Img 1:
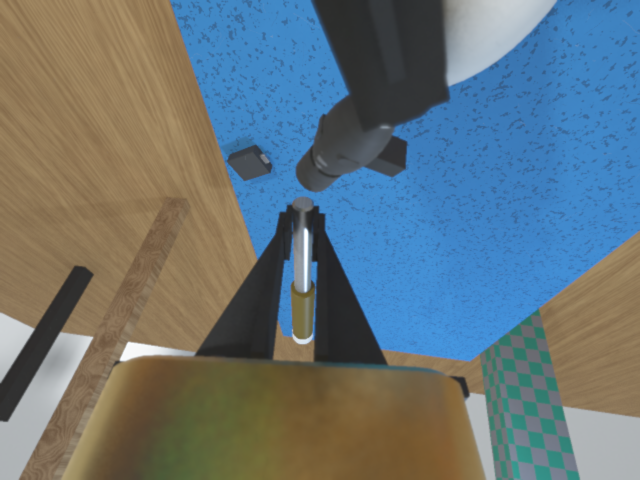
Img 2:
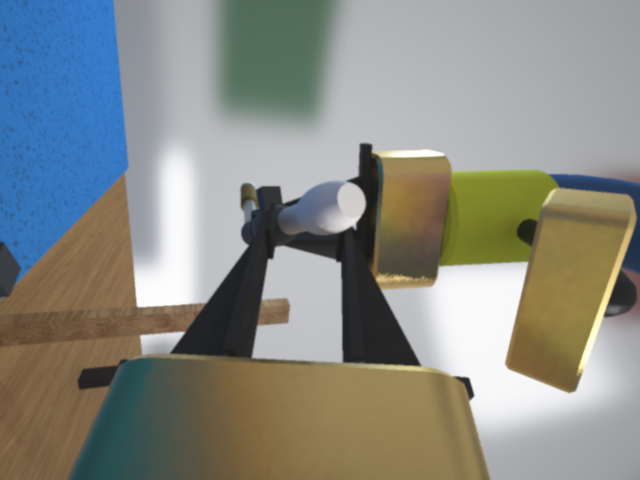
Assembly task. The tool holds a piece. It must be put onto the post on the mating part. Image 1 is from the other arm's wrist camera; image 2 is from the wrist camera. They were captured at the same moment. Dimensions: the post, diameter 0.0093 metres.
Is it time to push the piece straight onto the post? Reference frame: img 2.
Not yet. Swing the piece's tail end 22.7 degrees left and 24.7 degrees away from the camera, pivoting on its leading end. Move the piece 0.6 mm left and 3.8 mm away from the camera. Then slide it straight on.
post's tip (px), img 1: (303, 202)
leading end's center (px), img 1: (313, 174)
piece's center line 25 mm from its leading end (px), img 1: (344, 142)
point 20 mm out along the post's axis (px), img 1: (303, 163)
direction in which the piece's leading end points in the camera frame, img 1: [-0.40, 0.22, 0.89]
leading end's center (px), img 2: (253, 233)
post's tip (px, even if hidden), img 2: (251, 231)
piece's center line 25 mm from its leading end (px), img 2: (272, 227)
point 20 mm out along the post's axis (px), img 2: (252, 242)
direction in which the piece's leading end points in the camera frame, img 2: [-0.53, 0.10, 0.84]
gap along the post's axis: 15.3 mm
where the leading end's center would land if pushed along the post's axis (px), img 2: (252, 225)
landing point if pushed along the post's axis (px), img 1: (312, 203)
